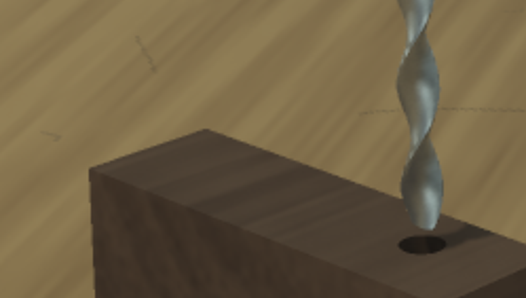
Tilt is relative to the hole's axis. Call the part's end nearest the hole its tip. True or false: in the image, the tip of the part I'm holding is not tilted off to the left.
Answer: True
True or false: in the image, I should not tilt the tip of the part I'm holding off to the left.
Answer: False
